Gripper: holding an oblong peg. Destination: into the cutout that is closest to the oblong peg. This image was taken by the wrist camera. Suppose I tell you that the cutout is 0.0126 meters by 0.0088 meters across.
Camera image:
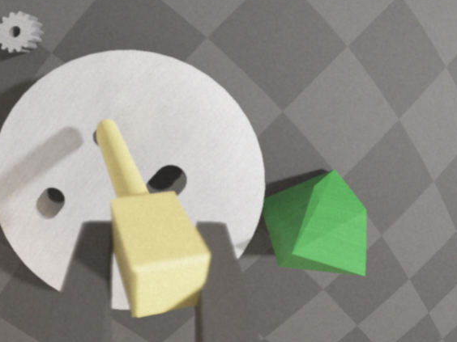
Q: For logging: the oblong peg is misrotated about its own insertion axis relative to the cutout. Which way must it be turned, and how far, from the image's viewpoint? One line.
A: clockwise 41 degrees

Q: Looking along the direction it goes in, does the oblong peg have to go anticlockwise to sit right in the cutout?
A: No

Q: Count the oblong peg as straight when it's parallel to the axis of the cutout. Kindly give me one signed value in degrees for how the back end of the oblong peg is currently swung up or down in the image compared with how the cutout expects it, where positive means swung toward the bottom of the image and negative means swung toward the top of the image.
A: +15°

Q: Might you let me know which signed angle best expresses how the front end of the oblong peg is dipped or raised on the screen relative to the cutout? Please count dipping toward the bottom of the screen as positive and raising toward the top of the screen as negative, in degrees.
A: -15°

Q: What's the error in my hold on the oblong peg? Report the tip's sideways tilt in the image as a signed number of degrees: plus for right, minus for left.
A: -16°

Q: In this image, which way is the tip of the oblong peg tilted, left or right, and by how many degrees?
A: Left, 16 degrees

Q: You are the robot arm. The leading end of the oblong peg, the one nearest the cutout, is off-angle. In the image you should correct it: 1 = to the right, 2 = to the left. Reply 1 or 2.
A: 1

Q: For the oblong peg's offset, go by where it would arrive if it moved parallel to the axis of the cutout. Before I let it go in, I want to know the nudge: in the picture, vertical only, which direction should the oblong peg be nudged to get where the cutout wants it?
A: Down

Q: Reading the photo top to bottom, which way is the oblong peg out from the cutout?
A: Toward the top

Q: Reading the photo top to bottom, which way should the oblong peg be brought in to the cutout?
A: Toward the bottom

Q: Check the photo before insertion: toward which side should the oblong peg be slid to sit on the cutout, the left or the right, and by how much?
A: The left, 3.1 mm

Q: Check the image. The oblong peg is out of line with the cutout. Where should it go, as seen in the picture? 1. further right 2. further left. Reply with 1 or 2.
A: 2
